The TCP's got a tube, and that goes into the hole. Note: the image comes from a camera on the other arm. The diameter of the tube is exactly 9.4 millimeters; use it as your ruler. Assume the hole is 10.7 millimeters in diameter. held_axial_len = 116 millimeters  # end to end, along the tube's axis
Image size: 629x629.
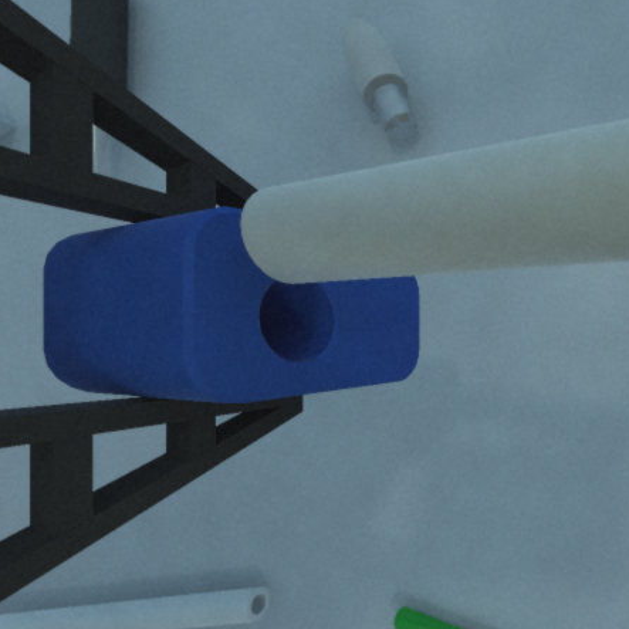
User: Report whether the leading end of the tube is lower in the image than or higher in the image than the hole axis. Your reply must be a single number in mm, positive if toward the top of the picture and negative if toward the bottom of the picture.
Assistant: 9.1
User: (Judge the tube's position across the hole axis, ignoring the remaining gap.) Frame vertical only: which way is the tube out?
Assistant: Toward the top
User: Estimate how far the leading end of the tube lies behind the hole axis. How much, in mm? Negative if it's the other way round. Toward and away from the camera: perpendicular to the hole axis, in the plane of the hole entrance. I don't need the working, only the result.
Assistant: -4.8
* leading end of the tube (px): (286, 236)
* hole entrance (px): (302, 319)
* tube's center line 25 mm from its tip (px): (517, 208)
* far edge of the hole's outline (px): (335, 313)
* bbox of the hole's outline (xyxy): [262, 275, 336, 362]
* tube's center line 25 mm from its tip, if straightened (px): (517, 205)
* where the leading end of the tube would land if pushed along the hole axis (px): (250, 241)
